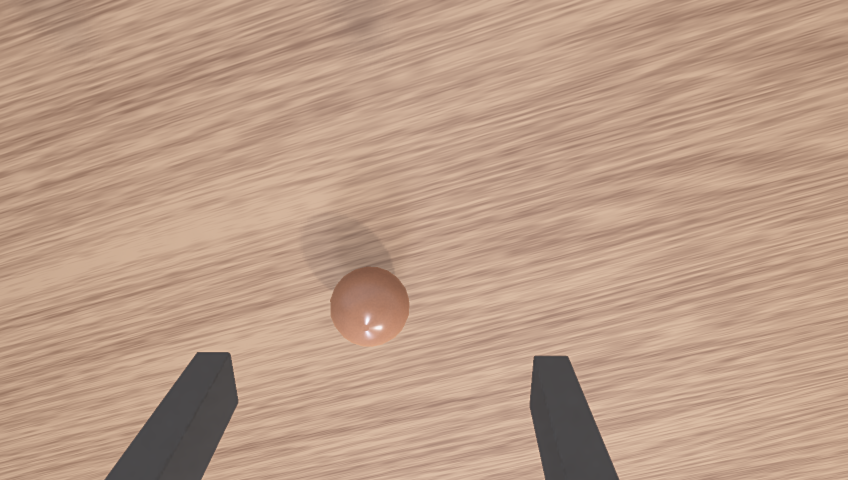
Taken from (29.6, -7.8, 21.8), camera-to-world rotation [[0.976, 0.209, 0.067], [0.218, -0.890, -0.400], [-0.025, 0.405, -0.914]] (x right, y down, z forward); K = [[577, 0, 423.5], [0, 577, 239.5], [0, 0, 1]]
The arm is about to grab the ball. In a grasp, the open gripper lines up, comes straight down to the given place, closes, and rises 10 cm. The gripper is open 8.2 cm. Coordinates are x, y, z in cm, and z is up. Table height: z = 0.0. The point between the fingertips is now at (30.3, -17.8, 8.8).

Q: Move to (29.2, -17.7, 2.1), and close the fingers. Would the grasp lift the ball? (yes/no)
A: no
